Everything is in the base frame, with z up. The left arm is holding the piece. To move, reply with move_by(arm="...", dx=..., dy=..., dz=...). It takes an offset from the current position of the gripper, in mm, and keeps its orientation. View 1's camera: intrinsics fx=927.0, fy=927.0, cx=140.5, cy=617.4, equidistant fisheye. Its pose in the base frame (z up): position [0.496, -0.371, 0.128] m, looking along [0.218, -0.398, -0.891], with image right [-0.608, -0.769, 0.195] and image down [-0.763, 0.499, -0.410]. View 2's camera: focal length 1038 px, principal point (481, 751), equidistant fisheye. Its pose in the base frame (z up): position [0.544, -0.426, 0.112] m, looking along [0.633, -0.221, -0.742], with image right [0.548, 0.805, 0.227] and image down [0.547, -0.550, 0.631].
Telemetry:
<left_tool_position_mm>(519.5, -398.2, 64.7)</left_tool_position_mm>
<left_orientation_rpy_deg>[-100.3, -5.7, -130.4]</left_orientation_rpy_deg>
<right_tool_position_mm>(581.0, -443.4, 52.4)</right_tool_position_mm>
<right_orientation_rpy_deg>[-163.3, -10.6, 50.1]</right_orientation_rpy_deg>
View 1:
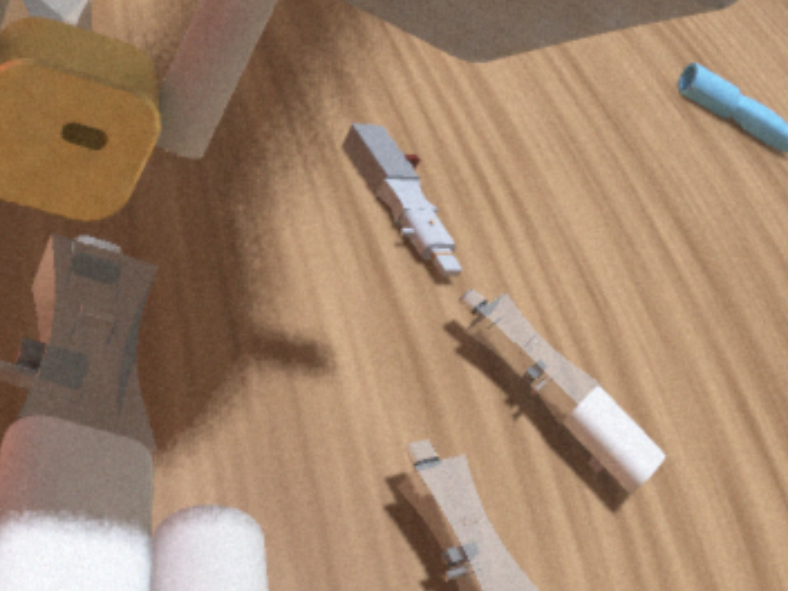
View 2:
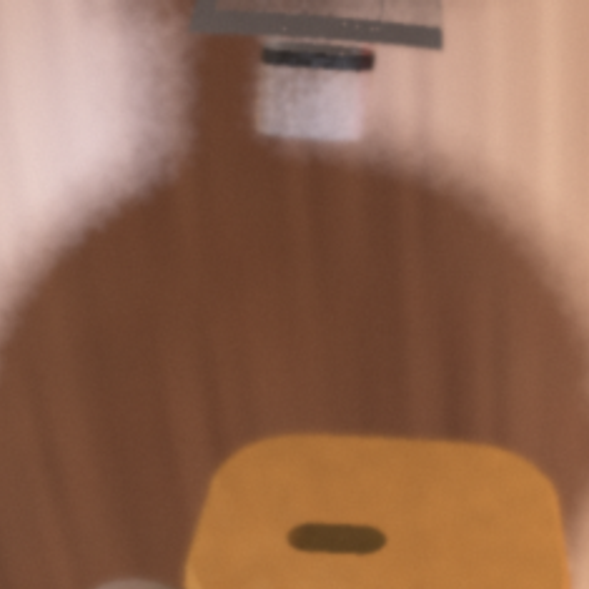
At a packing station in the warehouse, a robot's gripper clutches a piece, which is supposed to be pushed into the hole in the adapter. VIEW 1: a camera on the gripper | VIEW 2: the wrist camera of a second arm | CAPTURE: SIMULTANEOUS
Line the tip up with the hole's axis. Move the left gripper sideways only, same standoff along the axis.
move_by(arm="left", dx=1.3, dy=1.6, dz=0.3)
